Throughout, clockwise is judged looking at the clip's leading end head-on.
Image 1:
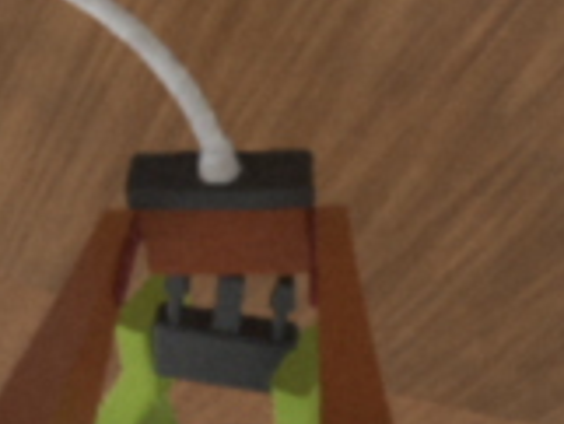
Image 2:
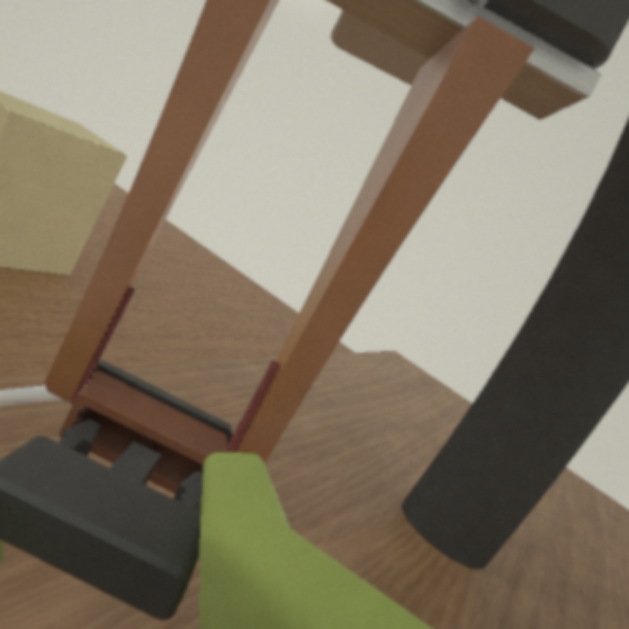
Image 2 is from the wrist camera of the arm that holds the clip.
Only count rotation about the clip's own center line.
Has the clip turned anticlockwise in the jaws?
Yes

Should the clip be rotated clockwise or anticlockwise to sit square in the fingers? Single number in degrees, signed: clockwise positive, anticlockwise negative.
22

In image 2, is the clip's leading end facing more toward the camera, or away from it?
Away
